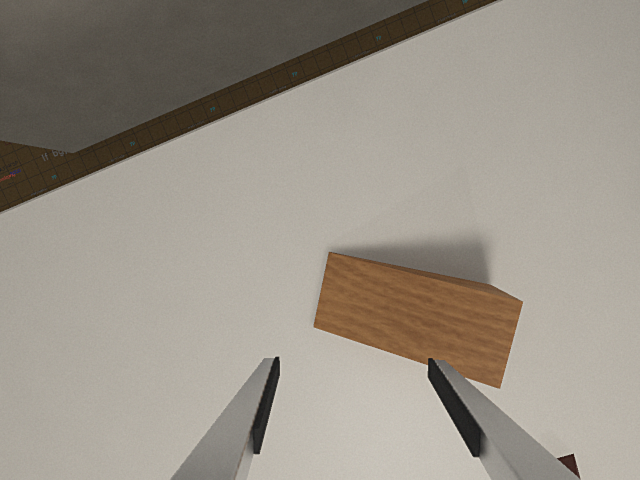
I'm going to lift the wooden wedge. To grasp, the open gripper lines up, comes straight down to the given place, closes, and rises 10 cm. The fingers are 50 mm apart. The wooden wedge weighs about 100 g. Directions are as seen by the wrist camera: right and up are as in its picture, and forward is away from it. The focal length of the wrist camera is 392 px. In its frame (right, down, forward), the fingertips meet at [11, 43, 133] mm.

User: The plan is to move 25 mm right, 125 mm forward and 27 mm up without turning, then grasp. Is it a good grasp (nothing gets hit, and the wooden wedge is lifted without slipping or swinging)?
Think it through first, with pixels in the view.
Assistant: Open fingertips: [337, 263] and [414, 264]
Their height above the table: 26 mm
Way in: clear.
Between the pads: nothing. They close 9 mm short of it.
Answer: No

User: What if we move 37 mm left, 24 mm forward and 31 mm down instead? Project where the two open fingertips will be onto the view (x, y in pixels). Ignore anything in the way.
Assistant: [195, 424] and [319, 425]

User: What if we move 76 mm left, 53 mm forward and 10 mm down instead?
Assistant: [130, 351] and [235, 352]

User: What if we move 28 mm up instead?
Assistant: [279, 283] and [427, 285]

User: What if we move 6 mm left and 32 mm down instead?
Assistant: [263, 461] and [411, 463]
